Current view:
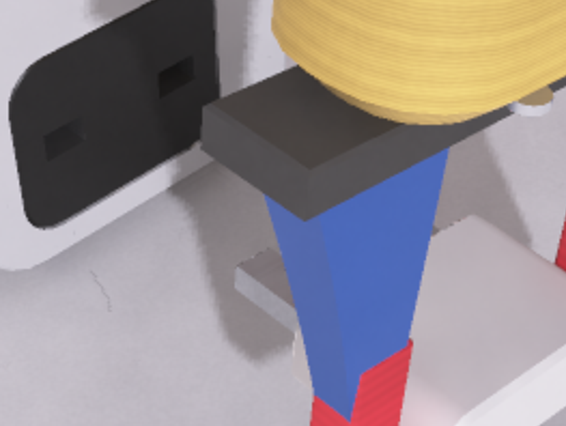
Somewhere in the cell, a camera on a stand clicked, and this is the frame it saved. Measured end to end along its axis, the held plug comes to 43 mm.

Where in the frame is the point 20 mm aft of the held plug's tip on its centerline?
(410, 308)
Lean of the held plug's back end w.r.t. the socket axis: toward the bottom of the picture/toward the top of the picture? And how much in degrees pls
0°
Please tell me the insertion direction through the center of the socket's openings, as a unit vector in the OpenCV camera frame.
[-0.70, -0.51, 0.49]
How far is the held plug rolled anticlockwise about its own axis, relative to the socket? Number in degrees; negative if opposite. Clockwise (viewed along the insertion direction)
-7
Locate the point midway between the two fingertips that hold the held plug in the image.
(471, 383)
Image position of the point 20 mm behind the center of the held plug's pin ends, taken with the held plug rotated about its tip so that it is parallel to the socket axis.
(409, 308)
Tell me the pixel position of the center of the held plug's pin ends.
(306, 235)
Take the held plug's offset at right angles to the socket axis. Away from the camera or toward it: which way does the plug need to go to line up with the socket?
toward
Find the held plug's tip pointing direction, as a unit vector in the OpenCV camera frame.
[-0.71, -0.52, 0.49]
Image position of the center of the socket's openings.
(121, 106)
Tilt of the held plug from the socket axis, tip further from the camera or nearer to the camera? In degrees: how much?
1° nearer
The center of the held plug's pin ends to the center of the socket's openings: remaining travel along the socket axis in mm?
39.5 mm
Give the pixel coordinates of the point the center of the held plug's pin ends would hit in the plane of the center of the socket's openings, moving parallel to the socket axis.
(127, 109)
